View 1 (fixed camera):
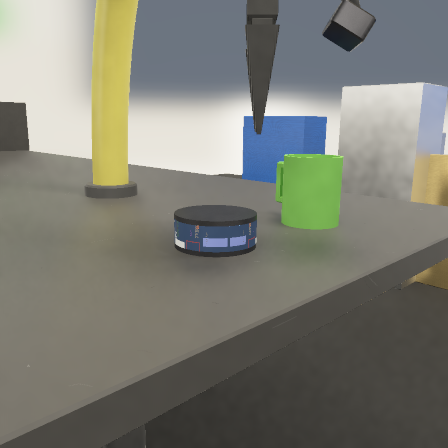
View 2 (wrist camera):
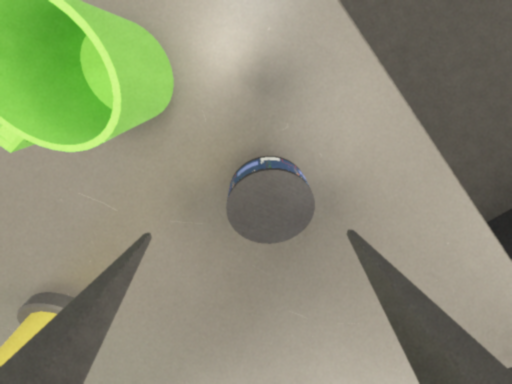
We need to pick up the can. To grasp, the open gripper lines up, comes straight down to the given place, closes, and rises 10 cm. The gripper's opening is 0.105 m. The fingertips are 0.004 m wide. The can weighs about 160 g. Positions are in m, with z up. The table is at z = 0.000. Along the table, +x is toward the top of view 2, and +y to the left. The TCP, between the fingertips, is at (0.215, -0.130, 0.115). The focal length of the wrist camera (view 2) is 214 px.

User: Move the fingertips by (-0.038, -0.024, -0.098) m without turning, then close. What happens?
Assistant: It's held firmly, and lifts cleanly.

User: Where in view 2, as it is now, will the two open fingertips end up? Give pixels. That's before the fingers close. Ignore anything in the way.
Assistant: (222, 198) and (324, 197)
